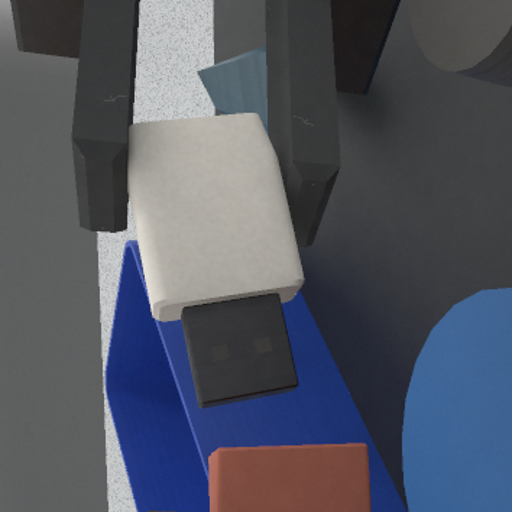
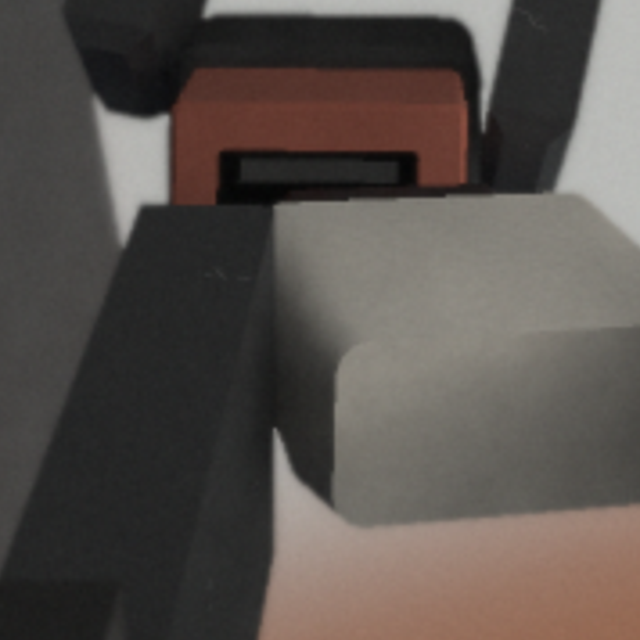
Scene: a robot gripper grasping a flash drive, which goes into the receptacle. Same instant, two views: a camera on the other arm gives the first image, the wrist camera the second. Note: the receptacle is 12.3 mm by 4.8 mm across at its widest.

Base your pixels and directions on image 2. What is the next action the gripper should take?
Swing the flash drive's back end 10° to the left, pivoting on its leading end. Shift the flash drive 4.3 mm to the left and 0.8 mm toward the top of the picture. Then slide it straight in.
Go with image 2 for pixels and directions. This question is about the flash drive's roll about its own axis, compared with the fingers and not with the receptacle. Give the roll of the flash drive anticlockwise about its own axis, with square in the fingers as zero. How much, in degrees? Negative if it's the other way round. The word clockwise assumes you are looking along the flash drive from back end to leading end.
0
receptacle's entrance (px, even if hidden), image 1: (286, 448)
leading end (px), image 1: (249, 397)
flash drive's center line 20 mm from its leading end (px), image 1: (216, 242)
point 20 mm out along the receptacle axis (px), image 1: (280, 289)
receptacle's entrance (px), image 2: (318, 188)
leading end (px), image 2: (387, 223)
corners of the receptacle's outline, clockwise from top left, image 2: (217, 149), (420, 150), (417, 227), (215, 227)
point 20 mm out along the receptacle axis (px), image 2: (304, 272)
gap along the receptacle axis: 6.4 mm
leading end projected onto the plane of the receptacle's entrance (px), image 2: (388, 199)
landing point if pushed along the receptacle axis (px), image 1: (250, 450)
